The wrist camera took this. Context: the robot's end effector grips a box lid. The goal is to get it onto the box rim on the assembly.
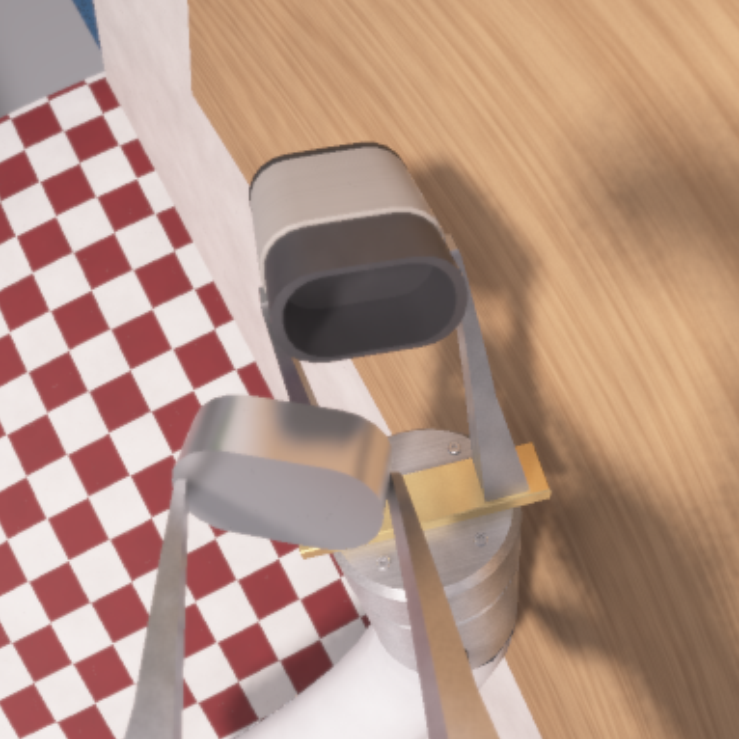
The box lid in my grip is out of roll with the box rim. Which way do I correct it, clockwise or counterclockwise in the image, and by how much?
Counterclockwise, by 10°.
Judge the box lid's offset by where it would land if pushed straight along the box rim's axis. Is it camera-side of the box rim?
No.
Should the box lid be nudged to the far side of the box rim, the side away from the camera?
No
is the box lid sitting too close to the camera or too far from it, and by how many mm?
too far from the camera, 24.9 mm
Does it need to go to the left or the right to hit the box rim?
right
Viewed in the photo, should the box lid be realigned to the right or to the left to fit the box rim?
Right
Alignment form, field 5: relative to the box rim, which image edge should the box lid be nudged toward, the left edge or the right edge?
Right edge
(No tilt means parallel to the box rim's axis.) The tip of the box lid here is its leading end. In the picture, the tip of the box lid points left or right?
right
